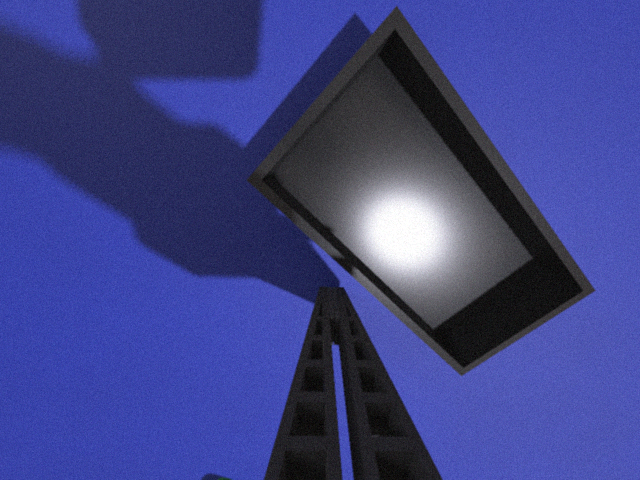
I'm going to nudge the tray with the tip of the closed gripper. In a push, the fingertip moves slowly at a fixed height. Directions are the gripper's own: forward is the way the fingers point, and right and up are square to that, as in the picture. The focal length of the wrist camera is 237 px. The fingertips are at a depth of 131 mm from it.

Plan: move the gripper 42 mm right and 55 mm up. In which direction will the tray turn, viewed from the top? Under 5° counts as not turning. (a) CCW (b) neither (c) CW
c
